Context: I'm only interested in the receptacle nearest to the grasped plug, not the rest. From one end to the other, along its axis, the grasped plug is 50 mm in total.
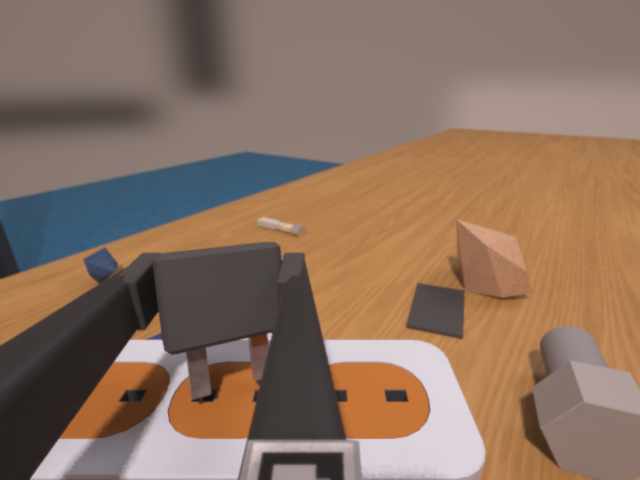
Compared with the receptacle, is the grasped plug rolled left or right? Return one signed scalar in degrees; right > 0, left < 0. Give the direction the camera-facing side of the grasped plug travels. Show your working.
Across its tip, its midline runs from [191, 398] to [270, 376]
Matched to the receptacle, that would run from [194, 389] to [271, 383]
So it's rolled about 28° right
Answer: +28
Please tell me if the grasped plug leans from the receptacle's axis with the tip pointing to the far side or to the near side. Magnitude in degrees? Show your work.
If it were straight, the grasped plug would be seen about 47° from end-on
It's seen about 68° from end-on
Its tail end leans 68 - 47 = 21° to the far side, so its tip points to the near side
Answer: 21° to the near side
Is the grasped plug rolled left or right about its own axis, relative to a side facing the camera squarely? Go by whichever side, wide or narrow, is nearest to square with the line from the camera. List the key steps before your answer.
Across its tip, its midline runs from [191, 398] to [270, 376]
Square to the camera, that would run from [191, 395] to [271, 378]
So it's rolled about 10° right
Answer: Right
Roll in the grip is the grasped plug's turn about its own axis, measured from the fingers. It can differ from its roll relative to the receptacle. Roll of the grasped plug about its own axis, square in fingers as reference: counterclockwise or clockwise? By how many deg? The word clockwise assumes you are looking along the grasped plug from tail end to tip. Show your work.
Across its tip, its midline runs from [191, 398] to [270, 376]
Square in the fingers, that would run from [193, 390] to [271, 382]
So it's rolled about 27° counterclockwise
Answer: 27° counterclockwise
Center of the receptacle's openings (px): [234, 395]
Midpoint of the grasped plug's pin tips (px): [232, 386]
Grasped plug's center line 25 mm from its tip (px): [225, 318]
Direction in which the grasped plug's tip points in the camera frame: [0.10, 0.99, 0.06]
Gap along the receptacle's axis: 4.3 mm
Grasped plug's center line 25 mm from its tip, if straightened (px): [225, 329]
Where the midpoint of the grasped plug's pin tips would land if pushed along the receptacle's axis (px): [234, 395]
